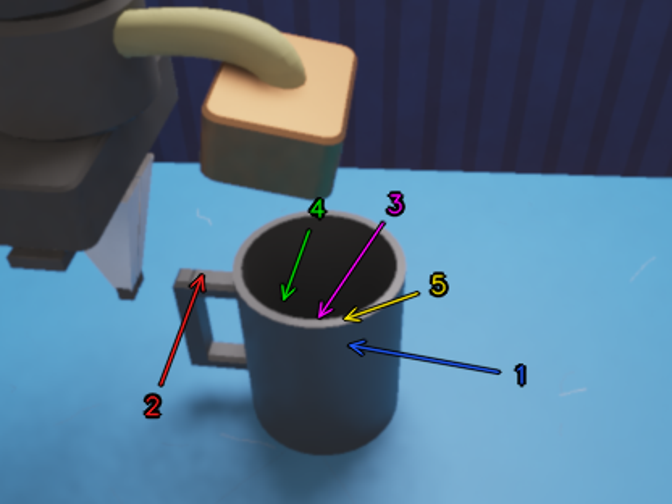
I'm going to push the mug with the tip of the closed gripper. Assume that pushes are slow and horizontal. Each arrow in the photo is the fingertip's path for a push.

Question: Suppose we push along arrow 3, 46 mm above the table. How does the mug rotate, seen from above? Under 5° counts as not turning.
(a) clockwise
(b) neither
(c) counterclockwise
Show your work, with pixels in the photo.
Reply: The push goes from (383, 223) to (319, 316).
In the photo, it goes mostly down.
The center of mass is at (309, 341). Projected to the push's height, it's at (308, 327).
The push's line passes through the center of mass.
Pushing down, through the center of mass, slides it with almost no turn.
Answer: b
